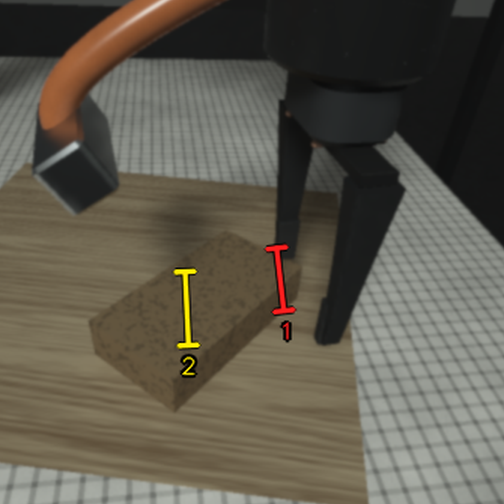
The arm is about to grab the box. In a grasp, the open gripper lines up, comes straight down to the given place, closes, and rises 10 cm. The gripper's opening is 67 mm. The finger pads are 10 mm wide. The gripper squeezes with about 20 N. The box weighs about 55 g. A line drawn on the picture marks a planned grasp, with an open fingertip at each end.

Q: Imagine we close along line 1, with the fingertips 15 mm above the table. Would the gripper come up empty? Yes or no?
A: Yes
